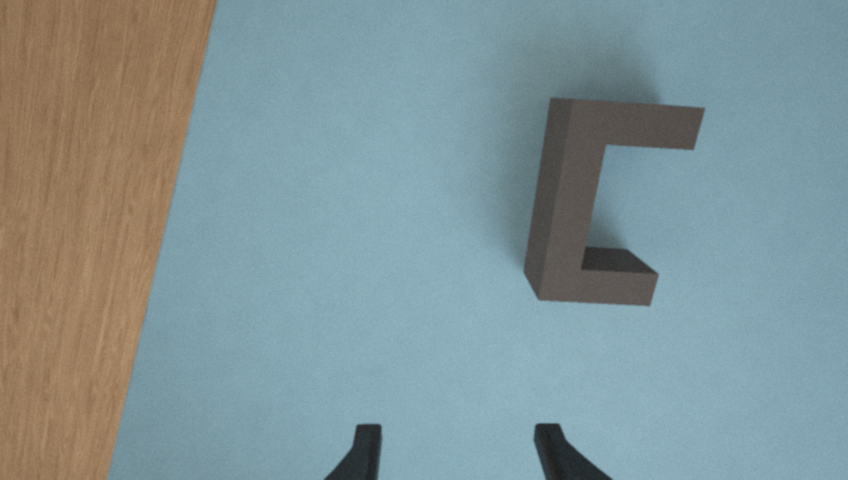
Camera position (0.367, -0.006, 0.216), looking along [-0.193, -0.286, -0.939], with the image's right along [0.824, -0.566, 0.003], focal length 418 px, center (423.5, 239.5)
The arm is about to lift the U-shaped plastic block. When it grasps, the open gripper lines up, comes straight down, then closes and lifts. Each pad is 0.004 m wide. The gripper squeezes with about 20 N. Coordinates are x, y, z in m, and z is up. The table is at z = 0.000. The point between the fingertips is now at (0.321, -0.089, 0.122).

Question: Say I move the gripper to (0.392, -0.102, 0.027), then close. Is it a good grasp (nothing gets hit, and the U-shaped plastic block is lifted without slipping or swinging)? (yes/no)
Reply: yes

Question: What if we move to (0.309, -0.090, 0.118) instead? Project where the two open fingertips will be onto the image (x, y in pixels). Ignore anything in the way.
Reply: (351, 443) and (495, 443)

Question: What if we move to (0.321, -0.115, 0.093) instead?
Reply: (429, 416) and (547, 416)
